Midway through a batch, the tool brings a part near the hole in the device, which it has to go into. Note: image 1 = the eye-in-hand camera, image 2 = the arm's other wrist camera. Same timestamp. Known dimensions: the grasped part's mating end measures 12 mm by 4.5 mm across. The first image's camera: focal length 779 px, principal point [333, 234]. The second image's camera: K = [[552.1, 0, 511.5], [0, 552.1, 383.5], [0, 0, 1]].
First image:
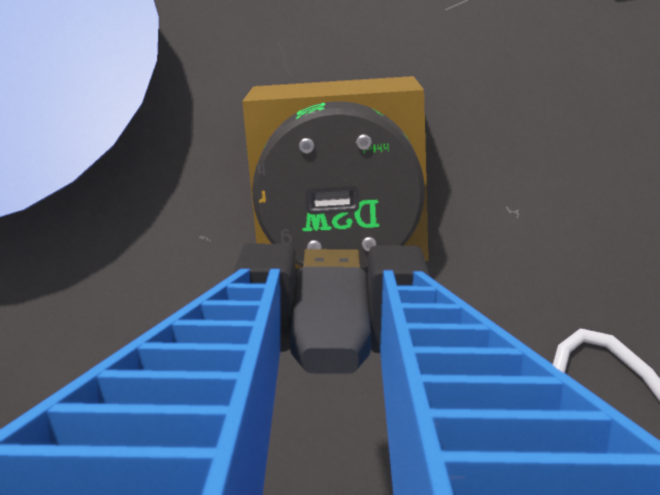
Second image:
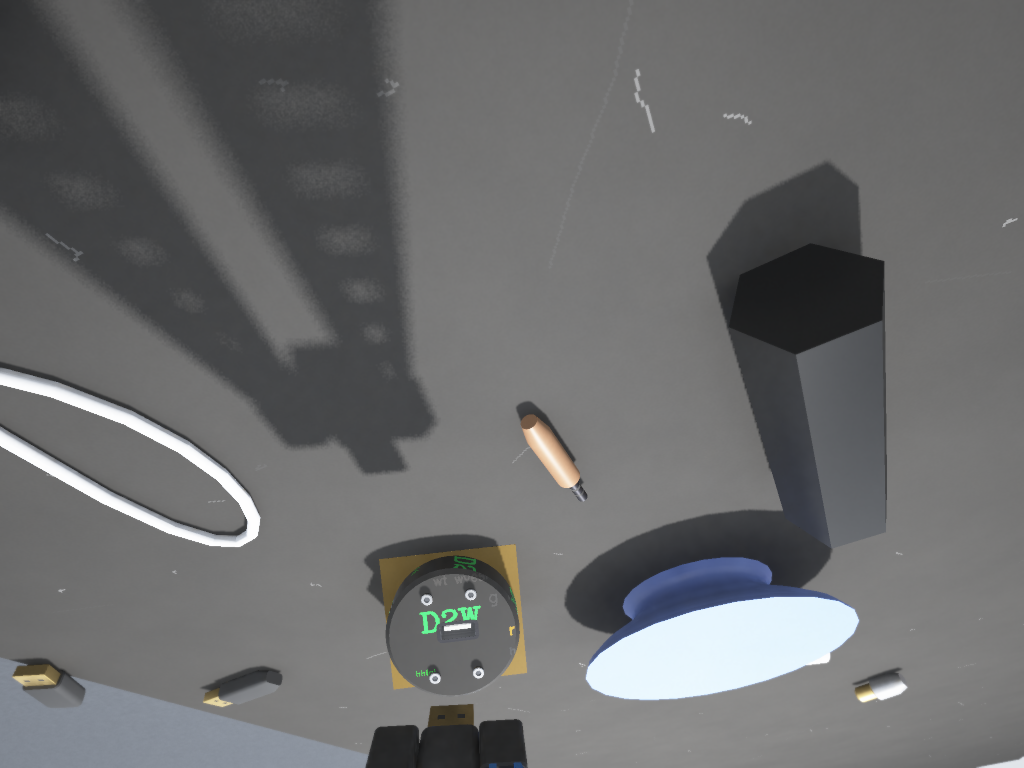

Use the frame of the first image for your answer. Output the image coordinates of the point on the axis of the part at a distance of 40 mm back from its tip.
[330, 355]
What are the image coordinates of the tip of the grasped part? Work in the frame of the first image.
[331, 258]
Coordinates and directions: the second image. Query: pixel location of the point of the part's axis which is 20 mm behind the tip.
[448, 760]
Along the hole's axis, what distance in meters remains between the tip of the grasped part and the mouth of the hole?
0.0445 m
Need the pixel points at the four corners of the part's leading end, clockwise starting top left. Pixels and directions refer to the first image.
[304, 248], [358, 249], [358, 267], [304, 266]
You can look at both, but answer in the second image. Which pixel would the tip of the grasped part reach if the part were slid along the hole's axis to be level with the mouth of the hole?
[457, 629]
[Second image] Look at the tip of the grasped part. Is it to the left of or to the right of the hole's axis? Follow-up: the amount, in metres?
Left, 0.0001 m
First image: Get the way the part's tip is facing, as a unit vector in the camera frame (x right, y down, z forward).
[0.00, -0.40, 0.92]
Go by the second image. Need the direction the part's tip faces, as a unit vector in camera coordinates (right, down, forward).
[-0.06, 0.02, 1.00]
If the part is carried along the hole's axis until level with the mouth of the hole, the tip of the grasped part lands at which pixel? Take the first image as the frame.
[332, 202]
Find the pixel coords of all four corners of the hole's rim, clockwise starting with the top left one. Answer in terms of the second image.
[439, 626], [474, 622], [476, 635], [440, 640]
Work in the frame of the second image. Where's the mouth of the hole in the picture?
[457, 631]
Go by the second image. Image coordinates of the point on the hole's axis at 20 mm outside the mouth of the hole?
[455, 663]
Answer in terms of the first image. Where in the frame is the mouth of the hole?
[332, 200]
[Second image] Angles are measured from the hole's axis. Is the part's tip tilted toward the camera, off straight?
No.
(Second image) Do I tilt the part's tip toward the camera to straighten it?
Yes.
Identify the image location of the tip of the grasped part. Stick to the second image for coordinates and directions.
[452, 712]
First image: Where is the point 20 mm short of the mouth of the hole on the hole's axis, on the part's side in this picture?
[331, 222]
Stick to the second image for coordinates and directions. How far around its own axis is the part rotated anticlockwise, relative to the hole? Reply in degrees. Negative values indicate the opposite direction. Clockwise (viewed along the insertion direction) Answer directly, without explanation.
-4
